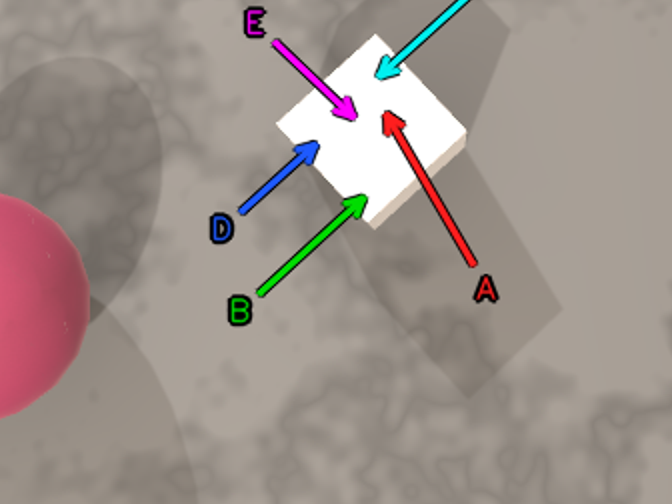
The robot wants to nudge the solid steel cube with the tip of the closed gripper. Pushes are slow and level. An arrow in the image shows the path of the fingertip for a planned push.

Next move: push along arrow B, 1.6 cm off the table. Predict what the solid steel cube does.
It slides, and turns counterclockwise by about 15° (seen from above).
